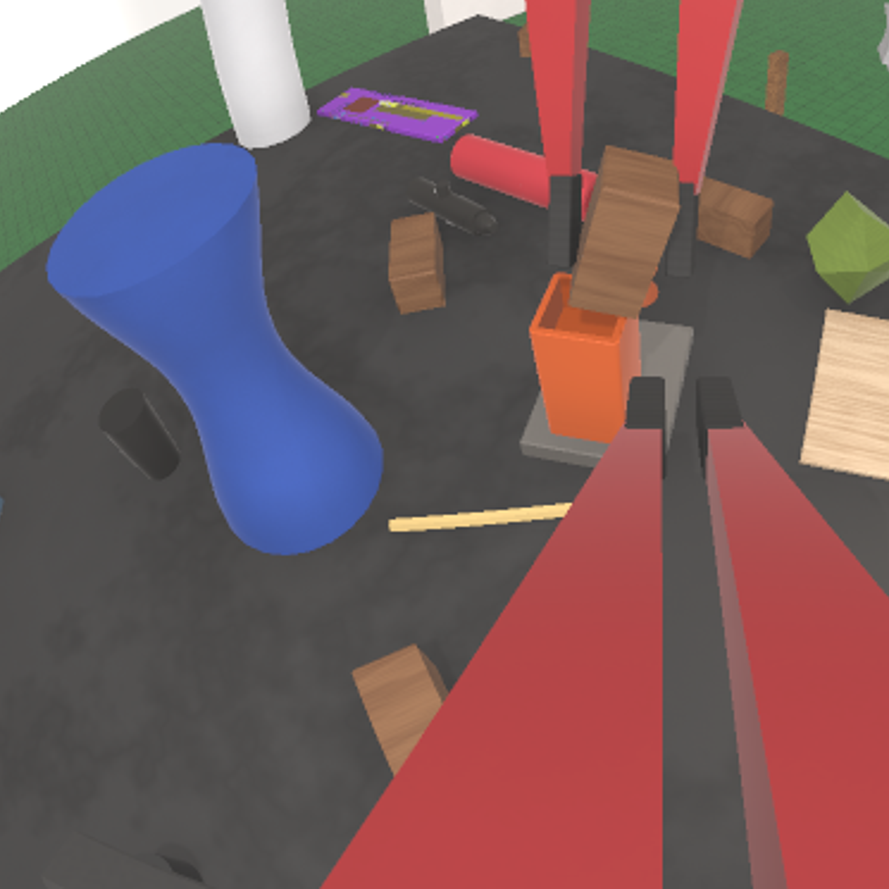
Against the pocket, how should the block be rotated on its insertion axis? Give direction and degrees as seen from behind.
Clockwise 11°
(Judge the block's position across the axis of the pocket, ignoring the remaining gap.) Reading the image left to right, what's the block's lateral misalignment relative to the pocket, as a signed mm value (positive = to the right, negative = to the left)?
+6.6 mm
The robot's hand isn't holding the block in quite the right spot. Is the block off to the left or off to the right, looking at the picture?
It's off to the right.
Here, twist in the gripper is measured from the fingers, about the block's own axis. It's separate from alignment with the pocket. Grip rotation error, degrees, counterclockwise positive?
+12°
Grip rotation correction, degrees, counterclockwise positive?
-12°
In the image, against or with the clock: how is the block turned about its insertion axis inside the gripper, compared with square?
against the clock
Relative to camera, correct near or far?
Near
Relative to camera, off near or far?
Far
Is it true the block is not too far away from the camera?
No
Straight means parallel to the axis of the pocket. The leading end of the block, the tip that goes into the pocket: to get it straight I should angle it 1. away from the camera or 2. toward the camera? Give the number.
2
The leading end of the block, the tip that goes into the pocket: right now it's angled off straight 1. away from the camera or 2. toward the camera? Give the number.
1
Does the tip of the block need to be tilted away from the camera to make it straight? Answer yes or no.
no
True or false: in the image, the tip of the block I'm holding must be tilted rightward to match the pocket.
True
